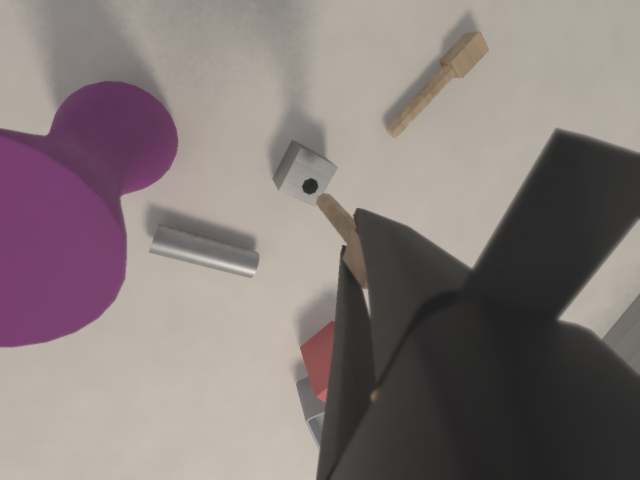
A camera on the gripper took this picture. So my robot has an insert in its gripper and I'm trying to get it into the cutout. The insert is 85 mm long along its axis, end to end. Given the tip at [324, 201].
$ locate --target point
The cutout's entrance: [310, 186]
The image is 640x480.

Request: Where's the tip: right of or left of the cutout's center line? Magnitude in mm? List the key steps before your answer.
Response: Tip at [324, 201], cutout at [310, 186]
Gap along the axis ≈ 26.8 mm
Pushed straight in, it lands at [312, 186]
Its miss has a component of 2.4 px right
Scale that way ≈ 1.43 px/mm
Offset = 2.4 / 1.43 = 1.7 mm
Final answer: Right, 1.7 mm
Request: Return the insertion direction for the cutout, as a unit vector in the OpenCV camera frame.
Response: [-0.28, -0.46, 0.84]
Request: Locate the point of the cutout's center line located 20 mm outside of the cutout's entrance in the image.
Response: [318, 196]
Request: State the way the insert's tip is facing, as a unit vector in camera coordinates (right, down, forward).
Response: [-0.28, -0.44, 0.85]
